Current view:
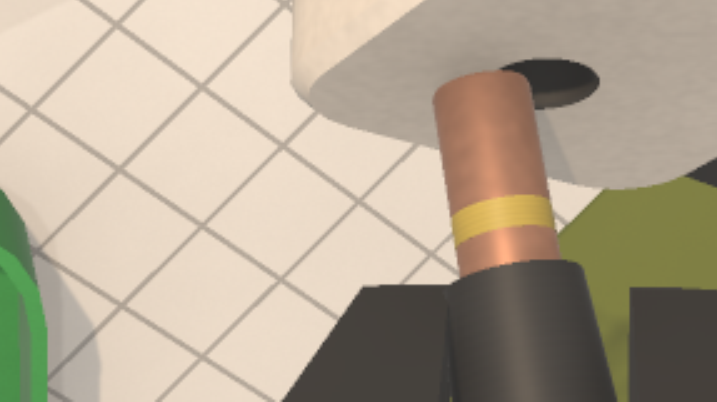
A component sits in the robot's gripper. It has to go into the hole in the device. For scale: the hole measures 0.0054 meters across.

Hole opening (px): (542, 84)
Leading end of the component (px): (480, 89)
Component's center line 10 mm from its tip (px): (513, 287)
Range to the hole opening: 10.7 cm
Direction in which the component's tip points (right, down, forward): [-0.17, -0.85, 0.49]
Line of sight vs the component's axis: 69.6 degrees
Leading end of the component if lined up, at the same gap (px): (542, 100)
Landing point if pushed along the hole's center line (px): (480, 73)
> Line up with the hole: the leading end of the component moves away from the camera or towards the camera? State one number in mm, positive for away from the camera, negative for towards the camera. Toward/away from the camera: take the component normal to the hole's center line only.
1.6
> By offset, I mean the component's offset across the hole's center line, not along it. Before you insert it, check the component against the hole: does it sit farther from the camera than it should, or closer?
Closer
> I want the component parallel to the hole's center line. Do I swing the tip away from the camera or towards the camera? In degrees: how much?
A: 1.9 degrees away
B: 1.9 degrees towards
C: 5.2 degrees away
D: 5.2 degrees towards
C
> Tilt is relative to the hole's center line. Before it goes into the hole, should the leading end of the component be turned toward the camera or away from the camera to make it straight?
away
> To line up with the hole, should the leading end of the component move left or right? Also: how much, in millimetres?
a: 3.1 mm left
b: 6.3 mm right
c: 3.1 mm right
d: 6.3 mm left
c
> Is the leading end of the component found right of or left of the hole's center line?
Left
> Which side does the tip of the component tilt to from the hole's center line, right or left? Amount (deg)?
Left, 7.5 degrees
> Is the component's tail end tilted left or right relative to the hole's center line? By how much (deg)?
Right, 7.5 degrees
